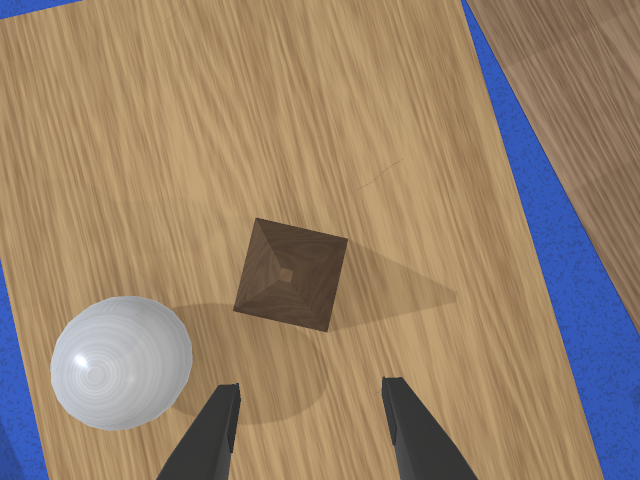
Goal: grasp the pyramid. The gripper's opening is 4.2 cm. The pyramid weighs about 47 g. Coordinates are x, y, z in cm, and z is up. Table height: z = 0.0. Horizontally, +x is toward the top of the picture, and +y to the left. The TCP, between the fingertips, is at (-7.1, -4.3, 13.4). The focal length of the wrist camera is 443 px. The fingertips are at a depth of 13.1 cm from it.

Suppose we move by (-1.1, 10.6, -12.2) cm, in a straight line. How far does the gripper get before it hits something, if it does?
About 9.1 cm

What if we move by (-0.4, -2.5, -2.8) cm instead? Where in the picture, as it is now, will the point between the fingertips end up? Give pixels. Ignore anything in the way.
(379, 380)

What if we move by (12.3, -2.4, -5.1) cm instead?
(367, 66)

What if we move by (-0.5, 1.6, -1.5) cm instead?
(261, 391)

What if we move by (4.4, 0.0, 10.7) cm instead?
(326, 110)
